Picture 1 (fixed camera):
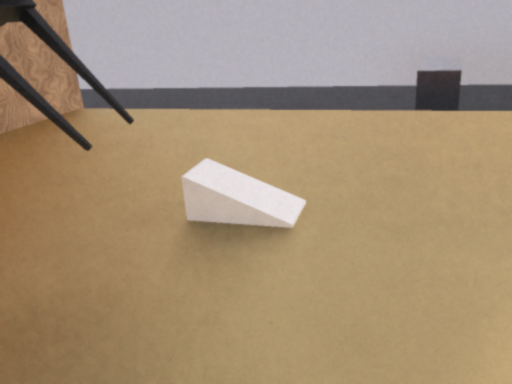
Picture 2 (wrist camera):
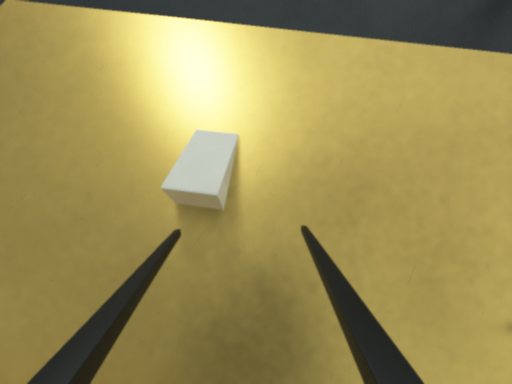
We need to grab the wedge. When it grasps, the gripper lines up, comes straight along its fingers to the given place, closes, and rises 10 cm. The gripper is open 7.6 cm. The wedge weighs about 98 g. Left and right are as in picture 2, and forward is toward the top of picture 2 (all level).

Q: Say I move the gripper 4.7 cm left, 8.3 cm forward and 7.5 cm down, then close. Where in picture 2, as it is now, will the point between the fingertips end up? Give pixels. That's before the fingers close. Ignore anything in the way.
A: (204, 170)

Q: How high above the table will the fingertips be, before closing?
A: 0.9 cm

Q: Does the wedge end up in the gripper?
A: Yes
